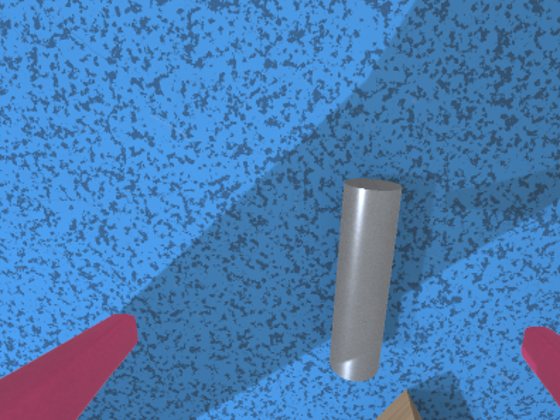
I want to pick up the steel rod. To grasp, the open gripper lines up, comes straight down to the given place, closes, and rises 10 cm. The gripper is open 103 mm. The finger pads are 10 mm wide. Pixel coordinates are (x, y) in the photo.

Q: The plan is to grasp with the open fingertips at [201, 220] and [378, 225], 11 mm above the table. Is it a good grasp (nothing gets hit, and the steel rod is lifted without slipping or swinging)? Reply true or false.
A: false
